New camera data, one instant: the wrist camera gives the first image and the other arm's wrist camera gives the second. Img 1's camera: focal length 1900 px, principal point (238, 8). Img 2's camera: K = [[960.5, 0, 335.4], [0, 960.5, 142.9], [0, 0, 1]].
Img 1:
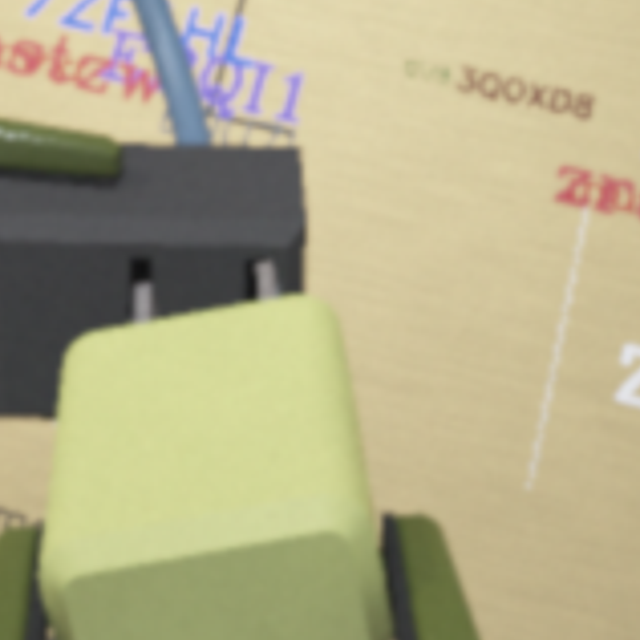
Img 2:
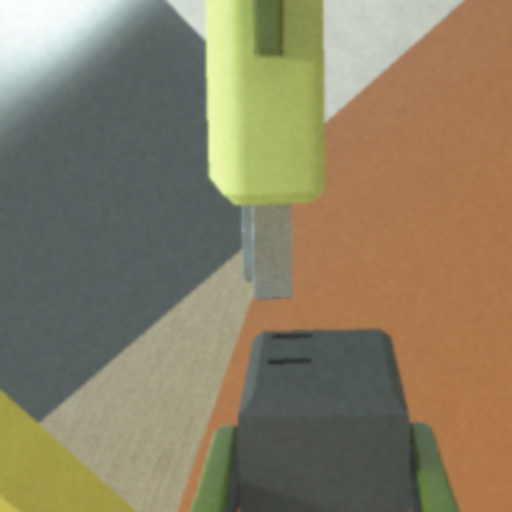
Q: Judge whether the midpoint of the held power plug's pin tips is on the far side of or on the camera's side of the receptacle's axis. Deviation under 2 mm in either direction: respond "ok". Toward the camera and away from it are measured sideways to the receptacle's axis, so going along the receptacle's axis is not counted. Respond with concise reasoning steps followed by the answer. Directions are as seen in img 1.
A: Img 1: leading end at (209, 298), receptacle at (197, 287)
Img 2: leading end at (266, 288), receptacle at (290, 348)
Let g be the gap along the axis, d the offset away from img 1's camera, and s the offset to the right in img 1
s ≈ 1.3 mm
In img 1 it looks 1.1 mm out along the axis: 0.46 g + 0.89 d - 0.01 s = 1.1
In img 2 it looks 10.1 mm out along the axis: 0.94 g - 0.01 d + 0.33 s = 10.1
Solving: g = 10.2 mm, d = -4.0 mm
Answer: camera's side
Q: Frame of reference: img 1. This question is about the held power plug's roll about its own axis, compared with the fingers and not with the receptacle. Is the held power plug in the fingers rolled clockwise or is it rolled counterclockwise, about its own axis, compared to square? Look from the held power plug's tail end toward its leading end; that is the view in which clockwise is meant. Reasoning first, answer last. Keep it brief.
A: Across its leading end, its midline runs from (142, 311) to (277, 286)
Square in the fingers, that would run from (141, 300) to (278, 296)
So it's rolled about 10° counterclockwise
Answer: counterclockwise
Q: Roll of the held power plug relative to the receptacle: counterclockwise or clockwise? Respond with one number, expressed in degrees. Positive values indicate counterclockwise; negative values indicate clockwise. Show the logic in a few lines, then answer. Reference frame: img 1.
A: Across its leading end, its midline runs from (142, 311) to (277, 286)
Matched to the receptacle, that would run from (141, 298) to (278, 299)
So it's rolled about 12° counterclockwise
Answer: 12
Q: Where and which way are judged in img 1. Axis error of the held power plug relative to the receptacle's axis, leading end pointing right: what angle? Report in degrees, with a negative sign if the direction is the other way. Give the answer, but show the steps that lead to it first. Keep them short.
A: Leading end at (209, 298)
50 mm back along its center line: (217, 597)
If it were straight, that would be at (203, 596)
The difference has a component of 14.1 px right
At about 12.67 px/mm, that's 14.1 / 12.67 = 1.1 mm
Its tail end leans asin(1.1 / 50) = 1° that way, so its leading end points left
Answer: -1
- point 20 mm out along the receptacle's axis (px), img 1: (194, 380)
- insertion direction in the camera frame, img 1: [0.00, -0.33, 0.95]
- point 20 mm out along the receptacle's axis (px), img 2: (288, 235)
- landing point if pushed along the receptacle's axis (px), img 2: (268, 346)
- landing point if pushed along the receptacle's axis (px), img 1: (210, 254)
